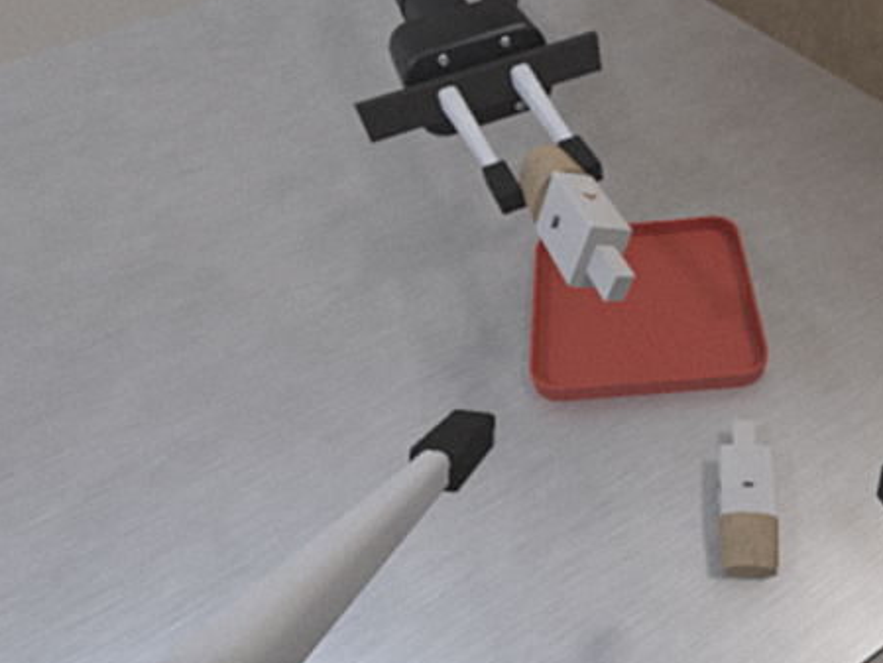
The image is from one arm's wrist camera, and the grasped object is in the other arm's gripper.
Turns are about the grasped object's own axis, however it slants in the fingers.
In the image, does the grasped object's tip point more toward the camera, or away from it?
toward
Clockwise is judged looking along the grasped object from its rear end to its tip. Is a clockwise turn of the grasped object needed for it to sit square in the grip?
yes
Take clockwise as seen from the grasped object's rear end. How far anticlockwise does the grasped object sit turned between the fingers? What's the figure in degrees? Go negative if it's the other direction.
29
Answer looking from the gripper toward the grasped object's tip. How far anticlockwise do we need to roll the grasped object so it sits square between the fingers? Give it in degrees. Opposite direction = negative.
-29
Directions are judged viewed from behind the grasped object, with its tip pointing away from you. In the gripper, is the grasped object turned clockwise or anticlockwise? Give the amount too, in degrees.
anticlockwise, 29 degrees
